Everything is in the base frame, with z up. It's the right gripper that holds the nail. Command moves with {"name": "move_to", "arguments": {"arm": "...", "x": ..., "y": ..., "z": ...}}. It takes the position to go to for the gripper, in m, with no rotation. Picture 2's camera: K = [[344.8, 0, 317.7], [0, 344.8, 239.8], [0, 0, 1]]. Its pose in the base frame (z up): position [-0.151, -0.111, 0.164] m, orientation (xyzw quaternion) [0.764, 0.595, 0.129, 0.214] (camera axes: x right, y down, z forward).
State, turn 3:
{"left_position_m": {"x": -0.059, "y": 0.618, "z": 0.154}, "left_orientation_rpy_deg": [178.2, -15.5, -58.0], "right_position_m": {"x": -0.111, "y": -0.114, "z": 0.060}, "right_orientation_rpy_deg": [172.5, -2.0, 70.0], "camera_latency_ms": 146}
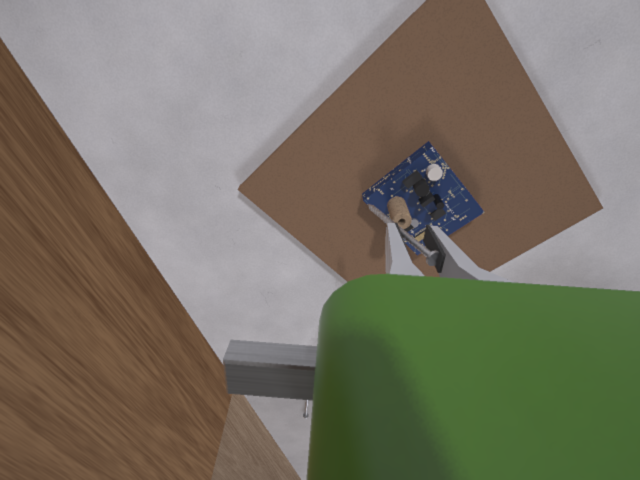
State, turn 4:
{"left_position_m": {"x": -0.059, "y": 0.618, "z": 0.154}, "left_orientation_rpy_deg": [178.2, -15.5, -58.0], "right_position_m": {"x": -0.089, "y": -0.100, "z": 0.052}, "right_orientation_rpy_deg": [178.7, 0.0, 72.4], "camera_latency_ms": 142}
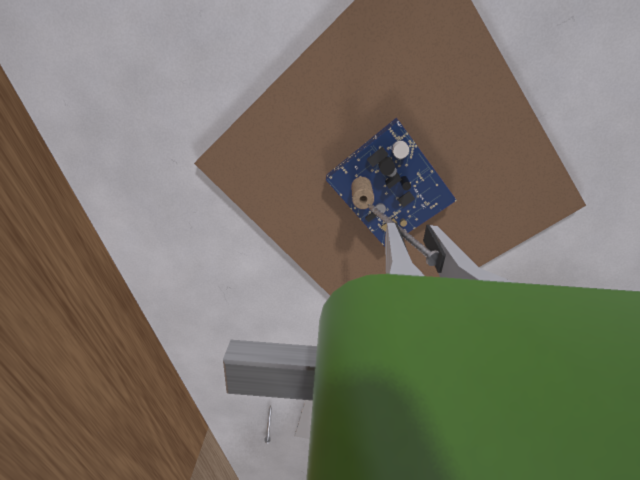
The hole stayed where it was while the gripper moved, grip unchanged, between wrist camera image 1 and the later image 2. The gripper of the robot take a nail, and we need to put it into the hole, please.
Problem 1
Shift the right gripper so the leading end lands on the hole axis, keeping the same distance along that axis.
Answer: {"name": "move_to", "arguments": {"arm": "right", "x": -0.090, "y": -0.101, "z": 0.052}}
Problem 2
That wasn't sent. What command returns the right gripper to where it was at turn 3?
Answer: {"name": "move_to", "arguments": {"arm": "right", "x": -0.111, "y": -0.114, "z": 0.060}}
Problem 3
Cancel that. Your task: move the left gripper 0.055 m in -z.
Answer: {"name": "move_to", "arguments": {"arm": "left", "x": -0.059, "y": 0.618, "z": 0.099}}
